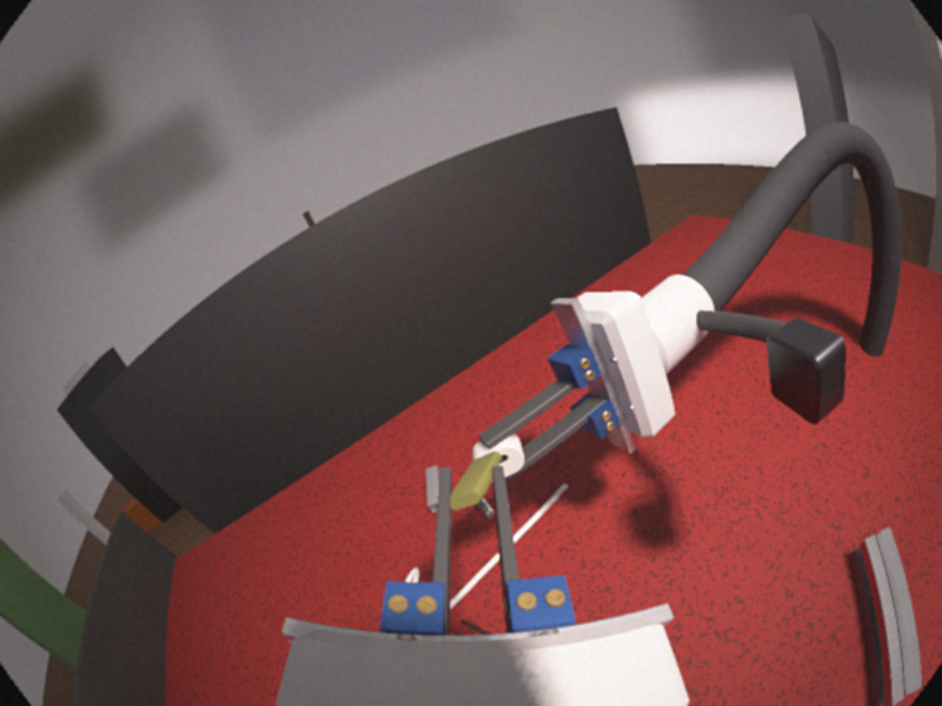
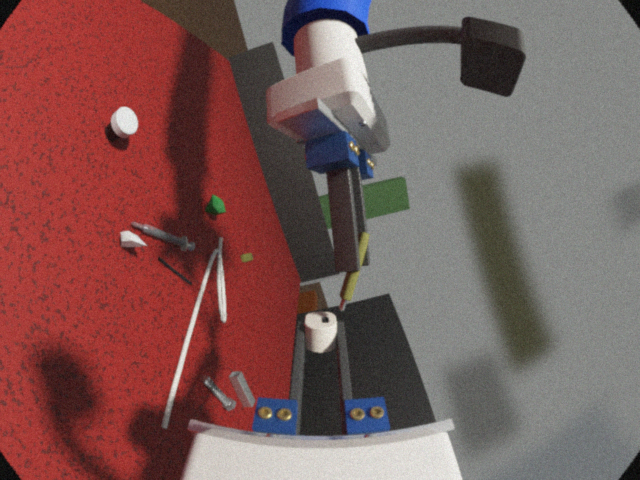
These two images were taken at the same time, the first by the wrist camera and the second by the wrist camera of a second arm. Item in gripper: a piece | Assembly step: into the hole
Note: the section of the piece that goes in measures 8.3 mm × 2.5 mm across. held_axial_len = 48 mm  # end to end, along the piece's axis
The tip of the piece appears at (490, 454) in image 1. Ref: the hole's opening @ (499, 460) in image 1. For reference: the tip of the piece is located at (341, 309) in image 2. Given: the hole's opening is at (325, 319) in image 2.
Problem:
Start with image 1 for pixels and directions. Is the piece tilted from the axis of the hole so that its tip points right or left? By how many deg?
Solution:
Right, 14 deg
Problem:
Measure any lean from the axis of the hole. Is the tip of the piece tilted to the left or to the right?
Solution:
The tip is tilted to the right.
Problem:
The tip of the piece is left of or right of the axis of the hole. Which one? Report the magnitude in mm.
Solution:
Left, 4 mm
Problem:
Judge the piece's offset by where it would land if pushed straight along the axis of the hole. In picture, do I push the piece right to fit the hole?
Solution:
Yes
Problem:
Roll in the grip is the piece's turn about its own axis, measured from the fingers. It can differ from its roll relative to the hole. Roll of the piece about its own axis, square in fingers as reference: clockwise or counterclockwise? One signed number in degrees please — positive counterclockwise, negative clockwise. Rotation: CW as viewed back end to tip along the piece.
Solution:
26
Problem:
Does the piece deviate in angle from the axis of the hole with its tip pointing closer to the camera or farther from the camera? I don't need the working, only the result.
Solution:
Farther
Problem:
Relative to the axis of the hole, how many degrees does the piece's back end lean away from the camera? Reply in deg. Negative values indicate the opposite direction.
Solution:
-14
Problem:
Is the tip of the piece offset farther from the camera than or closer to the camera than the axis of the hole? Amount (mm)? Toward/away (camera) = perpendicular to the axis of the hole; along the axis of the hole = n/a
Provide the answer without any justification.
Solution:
Closer, 9 mm
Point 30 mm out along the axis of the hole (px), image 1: (504, 497)
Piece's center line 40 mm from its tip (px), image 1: (469, 491)
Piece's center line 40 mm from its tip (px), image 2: (360, 246)
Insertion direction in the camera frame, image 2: [0.01, 1.00, 0.05]
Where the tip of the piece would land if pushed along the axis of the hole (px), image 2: (341, 319)
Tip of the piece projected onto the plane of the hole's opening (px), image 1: (489, 447)
